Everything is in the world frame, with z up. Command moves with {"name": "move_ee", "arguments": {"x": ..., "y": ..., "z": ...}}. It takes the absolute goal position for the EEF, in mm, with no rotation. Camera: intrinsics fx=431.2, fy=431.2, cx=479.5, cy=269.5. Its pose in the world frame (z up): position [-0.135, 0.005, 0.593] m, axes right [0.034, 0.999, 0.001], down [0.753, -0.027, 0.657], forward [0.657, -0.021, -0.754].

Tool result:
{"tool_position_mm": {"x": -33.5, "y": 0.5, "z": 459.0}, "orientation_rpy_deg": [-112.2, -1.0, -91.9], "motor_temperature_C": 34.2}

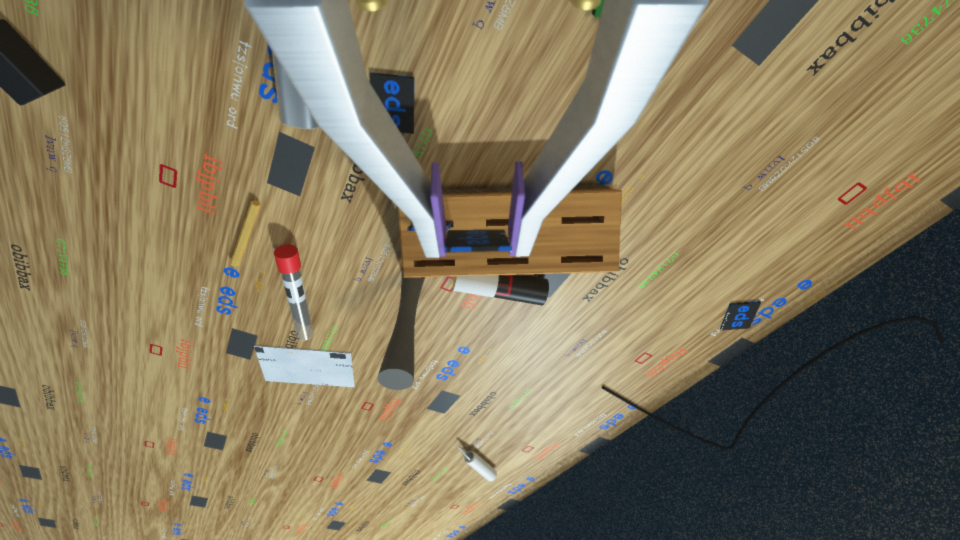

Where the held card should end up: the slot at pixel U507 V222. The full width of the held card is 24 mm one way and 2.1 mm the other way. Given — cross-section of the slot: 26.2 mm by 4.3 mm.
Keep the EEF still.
{"name": "move_ee", "arguments": {"x": -33.5, "y": 0.5, "z": 459.0}}

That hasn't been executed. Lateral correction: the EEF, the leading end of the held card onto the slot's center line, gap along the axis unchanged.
{"name": "move_ee", "arguments": {"x": -27.9, "y": 17.7, "z": 462.0}}
